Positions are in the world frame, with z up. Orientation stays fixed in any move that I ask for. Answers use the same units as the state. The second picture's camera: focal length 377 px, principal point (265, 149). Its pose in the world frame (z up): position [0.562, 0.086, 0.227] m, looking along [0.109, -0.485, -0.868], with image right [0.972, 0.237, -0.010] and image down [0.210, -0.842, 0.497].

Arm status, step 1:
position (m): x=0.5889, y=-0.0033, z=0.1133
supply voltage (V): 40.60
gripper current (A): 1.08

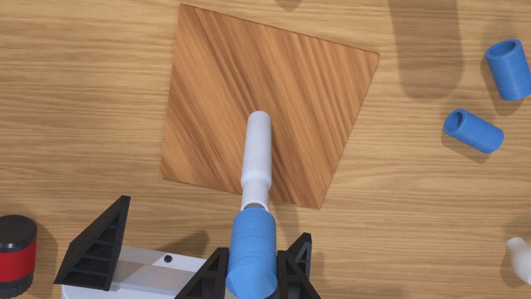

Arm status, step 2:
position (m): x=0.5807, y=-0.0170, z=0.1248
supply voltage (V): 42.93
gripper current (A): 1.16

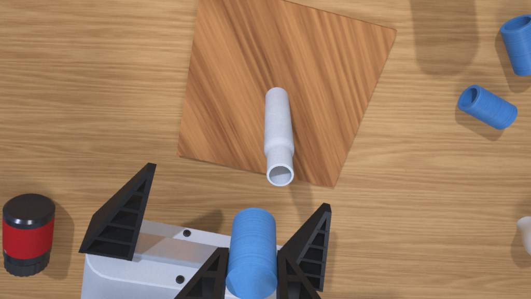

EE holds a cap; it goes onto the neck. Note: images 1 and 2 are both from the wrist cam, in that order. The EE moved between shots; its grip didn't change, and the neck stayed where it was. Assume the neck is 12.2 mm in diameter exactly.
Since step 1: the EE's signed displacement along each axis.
x=-0.0082, y=-0.0137, z=0.0115

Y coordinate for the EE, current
-0.0170

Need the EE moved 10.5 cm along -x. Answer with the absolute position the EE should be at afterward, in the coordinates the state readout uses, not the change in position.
x=0.4757, y=-0.0170, z=0.1248
